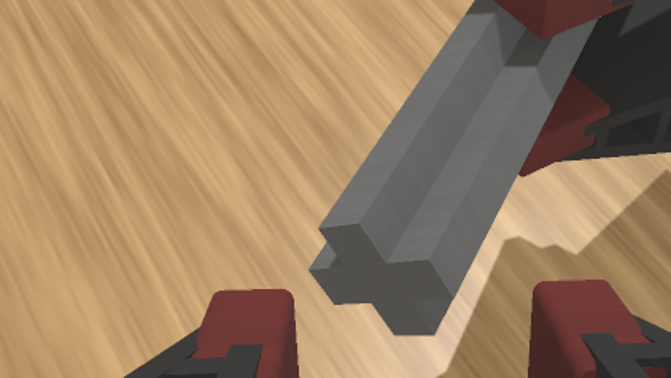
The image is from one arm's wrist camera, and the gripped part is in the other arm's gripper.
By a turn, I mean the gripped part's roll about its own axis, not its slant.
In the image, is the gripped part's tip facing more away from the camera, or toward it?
Toward

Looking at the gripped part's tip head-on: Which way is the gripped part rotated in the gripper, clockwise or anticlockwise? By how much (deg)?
Anticlockwise, 31 deg
